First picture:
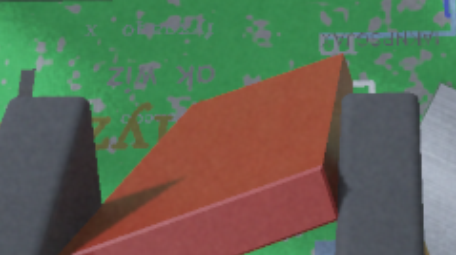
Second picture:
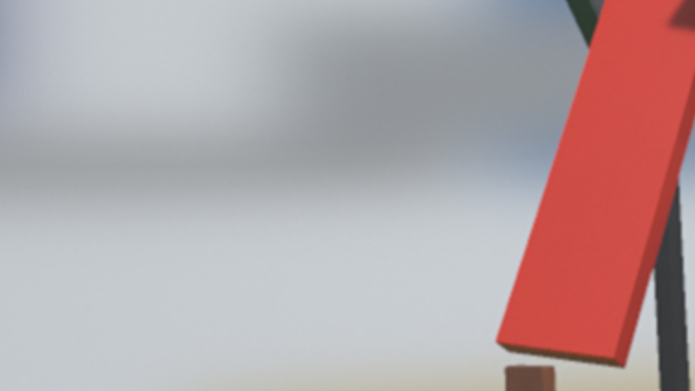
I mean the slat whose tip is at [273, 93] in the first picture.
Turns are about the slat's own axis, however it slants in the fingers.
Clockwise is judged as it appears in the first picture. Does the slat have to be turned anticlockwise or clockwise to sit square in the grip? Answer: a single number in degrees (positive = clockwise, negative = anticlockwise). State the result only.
19
